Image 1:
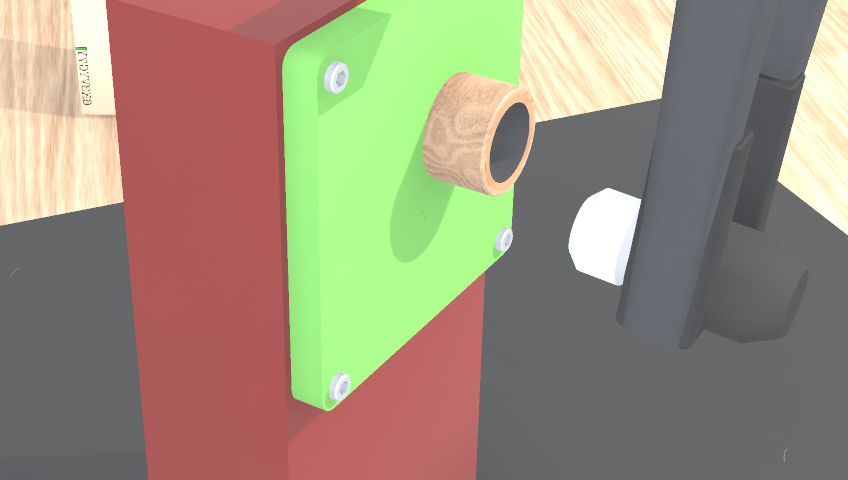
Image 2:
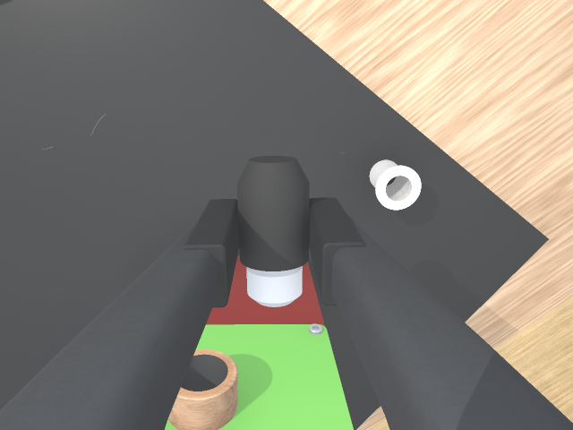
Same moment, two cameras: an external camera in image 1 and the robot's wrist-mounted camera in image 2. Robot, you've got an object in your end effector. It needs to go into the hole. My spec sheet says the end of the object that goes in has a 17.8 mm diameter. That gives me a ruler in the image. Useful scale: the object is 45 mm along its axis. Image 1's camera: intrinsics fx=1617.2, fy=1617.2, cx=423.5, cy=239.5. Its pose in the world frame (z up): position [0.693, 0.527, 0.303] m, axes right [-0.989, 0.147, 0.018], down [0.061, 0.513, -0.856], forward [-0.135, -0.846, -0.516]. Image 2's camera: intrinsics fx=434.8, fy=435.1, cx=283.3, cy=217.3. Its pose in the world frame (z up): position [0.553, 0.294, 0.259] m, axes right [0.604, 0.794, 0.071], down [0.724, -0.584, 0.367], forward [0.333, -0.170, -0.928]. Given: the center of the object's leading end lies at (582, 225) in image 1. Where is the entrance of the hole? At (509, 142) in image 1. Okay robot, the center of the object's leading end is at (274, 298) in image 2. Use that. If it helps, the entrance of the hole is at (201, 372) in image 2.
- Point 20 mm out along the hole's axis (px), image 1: (590, 166)
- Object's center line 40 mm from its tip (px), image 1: (769, 294)
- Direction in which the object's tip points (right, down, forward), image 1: [-0.87, -0.34, 0.35]
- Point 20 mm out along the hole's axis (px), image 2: (199, 323)
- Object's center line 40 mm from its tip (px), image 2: (273, 176)
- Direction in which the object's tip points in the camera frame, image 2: [0.01, 0.96, 0.28]
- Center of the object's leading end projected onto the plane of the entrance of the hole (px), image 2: (271, 372)
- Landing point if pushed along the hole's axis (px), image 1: (453, 185)

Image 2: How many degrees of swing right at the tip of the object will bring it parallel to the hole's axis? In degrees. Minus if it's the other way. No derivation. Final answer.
-2

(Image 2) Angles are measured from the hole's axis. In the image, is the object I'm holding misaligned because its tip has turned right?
Yes

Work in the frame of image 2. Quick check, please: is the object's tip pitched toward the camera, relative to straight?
Yes

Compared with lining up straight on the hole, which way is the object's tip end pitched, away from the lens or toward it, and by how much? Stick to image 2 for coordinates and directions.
Toward the lens, 5°
